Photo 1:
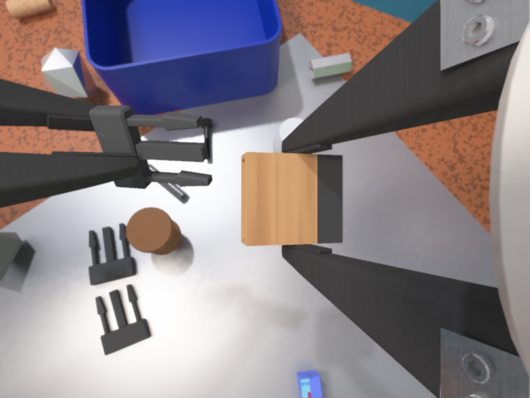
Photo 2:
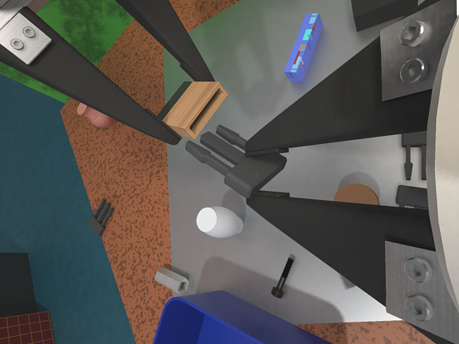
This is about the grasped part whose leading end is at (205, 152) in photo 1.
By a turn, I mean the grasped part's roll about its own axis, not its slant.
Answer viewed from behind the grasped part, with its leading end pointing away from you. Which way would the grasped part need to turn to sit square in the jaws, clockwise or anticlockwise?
Clockwise
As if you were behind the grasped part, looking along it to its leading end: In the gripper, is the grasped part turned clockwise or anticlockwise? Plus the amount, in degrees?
30° anticlockwise
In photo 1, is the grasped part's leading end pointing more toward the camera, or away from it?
Toward
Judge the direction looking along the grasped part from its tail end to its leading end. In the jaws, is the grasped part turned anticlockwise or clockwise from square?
Anticlockwise
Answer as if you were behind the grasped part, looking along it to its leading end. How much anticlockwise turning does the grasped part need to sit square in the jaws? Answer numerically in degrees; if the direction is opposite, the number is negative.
-30
